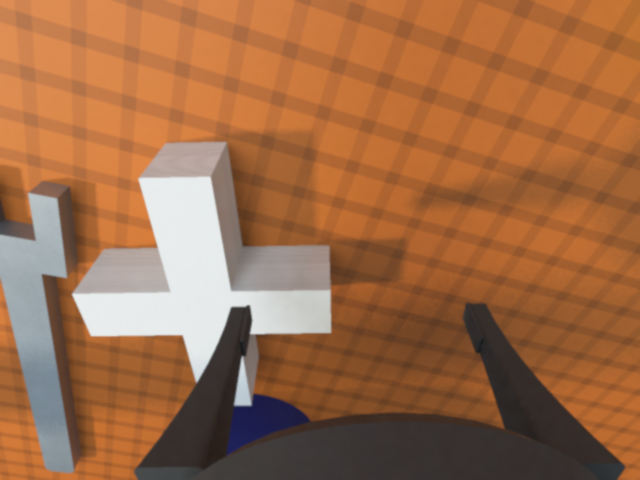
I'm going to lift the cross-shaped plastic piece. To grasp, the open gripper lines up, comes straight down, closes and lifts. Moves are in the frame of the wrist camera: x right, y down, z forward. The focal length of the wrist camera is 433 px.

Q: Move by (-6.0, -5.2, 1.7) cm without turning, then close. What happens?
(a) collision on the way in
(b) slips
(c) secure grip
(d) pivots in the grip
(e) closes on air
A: c
